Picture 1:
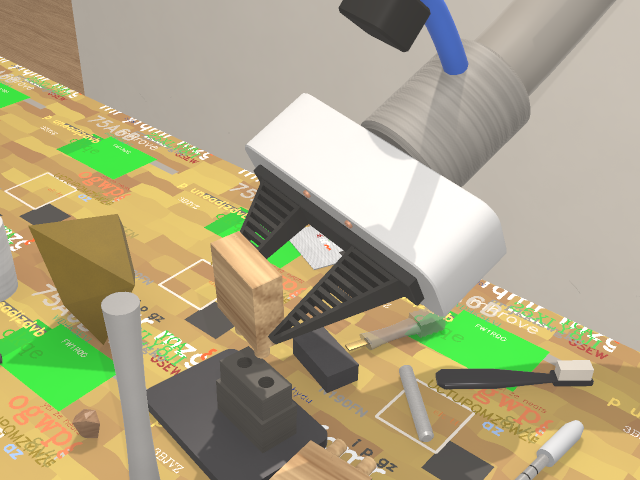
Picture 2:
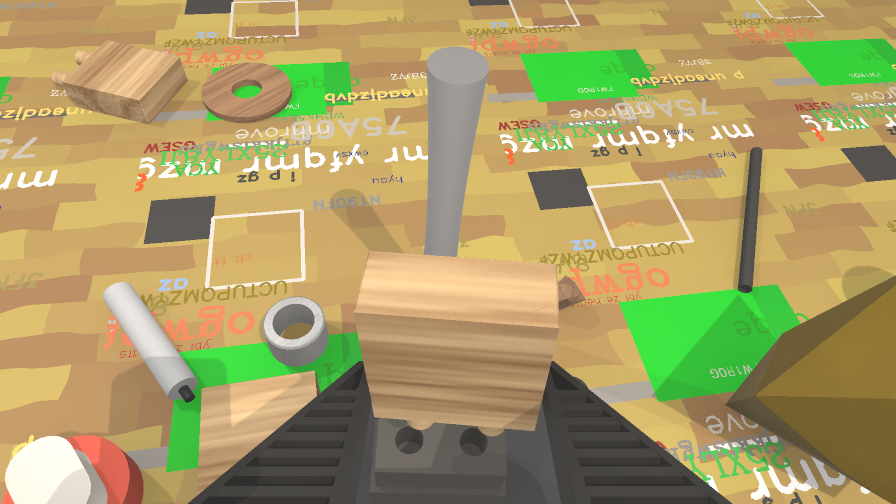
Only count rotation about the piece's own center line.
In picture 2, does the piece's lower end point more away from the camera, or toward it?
Away
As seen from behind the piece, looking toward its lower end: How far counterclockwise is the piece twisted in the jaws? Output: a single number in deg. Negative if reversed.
-5
